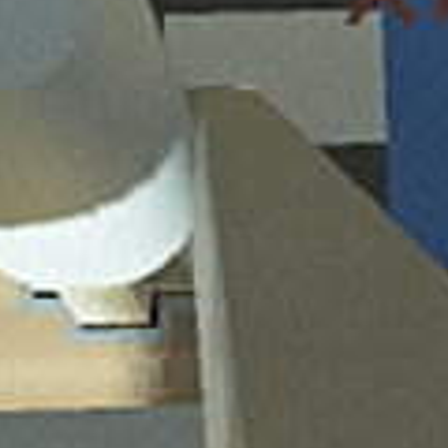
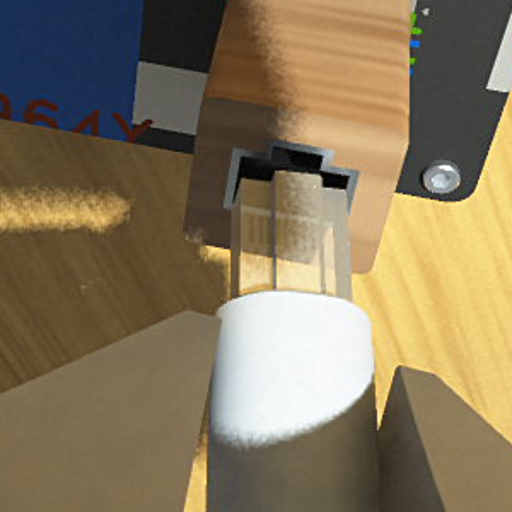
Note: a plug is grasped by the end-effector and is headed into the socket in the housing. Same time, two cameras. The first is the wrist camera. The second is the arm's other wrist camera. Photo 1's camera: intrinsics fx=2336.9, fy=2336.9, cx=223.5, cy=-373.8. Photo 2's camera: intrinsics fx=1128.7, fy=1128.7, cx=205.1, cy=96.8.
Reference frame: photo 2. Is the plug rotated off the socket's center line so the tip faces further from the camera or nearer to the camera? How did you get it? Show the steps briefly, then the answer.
If it were straight, the plug would be seen about 42° from end-on
It's seen about 56° from end-on
Its tail end leans 56 - 42 = 14° further from the camera, so its tip points nearer to the camera
Answer: Nearer
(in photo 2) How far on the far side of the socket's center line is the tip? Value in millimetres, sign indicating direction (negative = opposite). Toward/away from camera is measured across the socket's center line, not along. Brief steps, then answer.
Tip at [287, 199], socket at [289, 189]
Gap along the axis ≈ 1.7 mm
Pushed straight in, it lands at [289, 189]
Its miss has a component of 0.3 px nearer to the camera
Scale that way ≈ 6.75 px/mm
Offset = 0.3 / 6.75 = 0.0 mm
Answer: 0.0
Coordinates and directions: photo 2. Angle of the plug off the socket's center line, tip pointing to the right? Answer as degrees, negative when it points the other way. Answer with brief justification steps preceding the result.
Tip at [287, 199]
30 mm back along its center line: [292, 465]
If it were straight, that would be at [256, 420]
The difference has a component of 42.8 px to the right
At about 10.96 px/mm, that's 42.8 / 10.96 = 3.9 mm
Its tail end leans asin(3.9 / 30) = 7° that way, so its tip points to the left
Answer: -7
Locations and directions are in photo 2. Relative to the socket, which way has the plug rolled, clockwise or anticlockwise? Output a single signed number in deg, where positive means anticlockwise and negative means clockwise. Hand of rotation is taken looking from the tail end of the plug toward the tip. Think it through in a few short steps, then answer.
Across its tip, its midline runs from [236, 193] to [339, 204]
Matched to the socket, that would run from [235, 195] to [339, 203]
So it's rolled about 3° clockwise
Answer: -3
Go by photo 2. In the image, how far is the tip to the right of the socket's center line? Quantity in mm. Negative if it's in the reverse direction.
-0.1
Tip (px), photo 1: [118, 244]
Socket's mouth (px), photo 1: [118, 244]
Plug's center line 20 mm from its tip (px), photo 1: [70, 156]
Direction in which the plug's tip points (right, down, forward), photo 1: [0.11, 0.50, 0.86]
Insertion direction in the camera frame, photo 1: [-0.04, 0.29, 0.96]
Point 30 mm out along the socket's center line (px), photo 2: [259, 405]
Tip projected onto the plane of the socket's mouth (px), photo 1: [119, 245]
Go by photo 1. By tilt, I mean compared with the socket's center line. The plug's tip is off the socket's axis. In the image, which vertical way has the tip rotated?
Down
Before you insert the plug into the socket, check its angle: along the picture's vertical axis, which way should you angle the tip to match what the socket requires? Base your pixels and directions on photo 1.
Up
